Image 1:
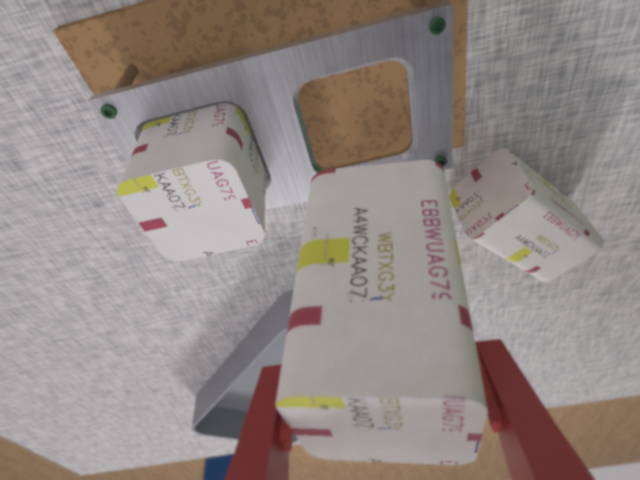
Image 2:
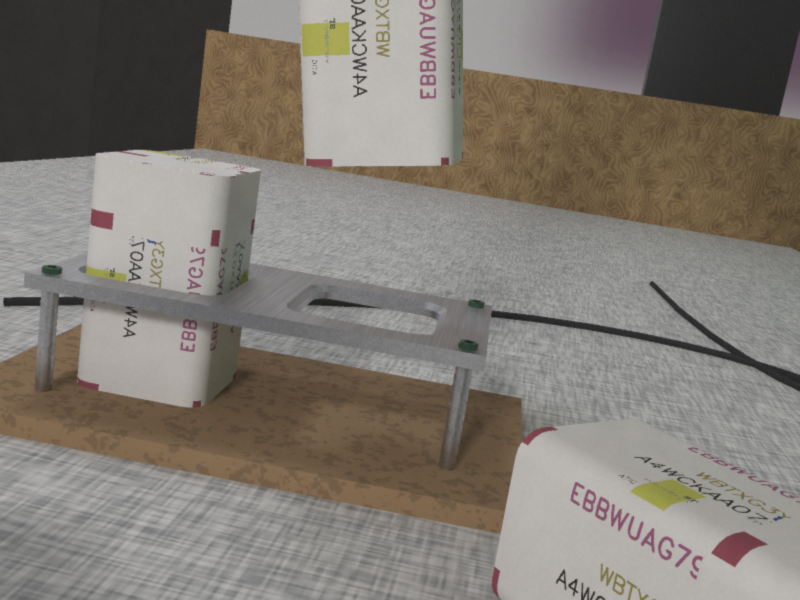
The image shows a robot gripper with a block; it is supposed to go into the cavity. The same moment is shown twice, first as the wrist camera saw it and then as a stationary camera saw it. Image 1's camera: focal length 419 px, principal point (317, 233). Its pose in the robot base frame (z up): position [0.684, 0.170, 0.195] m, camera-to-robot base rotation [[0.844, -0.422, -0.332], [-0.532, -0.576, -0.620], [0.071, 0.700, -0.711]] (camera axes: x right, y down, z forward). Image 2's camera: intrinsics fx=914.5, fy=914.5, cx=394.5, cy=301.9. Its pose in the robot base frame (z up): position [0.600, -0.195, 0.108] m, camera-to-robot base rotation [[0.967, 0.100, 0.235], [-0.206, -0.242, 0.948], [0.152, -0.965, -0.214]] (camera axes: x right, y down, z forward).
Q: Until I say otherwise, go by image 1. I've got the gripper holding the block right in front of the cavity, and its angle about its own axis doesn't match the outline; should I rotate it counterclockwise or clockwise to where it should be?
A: Rotate it 1.7° counterclockwise.
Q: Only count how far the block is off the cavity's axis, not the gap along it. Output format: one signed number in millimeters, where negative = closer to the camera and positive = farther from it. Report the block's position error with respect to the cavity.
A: 8.1
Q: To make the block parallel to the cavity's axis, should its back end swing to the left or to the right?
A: Right
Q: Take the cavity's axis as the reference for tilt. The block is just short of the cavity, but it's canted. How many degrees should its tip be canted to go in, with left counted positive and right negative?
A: +9.7°
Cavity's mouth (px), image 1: (358, 123)
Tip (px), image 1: (379, 213)
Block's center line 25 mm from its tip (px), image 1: (380, 271)
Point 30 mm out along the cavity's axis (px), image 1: (370, 166)
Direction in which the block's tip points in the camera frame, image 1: [0.09, -0.73, 0.68]
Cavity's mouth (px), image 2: (370, 307)
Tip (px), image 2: (387, 161)
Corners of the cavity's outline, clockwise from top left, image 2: (288, 309), (318, 283), (442, 305), (431, 335)
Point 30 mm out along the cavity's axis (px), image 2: (384, 214)
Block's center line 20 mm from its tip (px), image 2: (386, 92)
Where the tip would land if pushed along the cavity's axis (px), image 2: (364, 312)
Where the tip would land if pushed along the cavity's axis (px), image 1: (360, 140)
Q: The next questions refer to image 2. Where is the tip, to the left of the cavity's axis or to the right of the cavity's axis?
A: Left
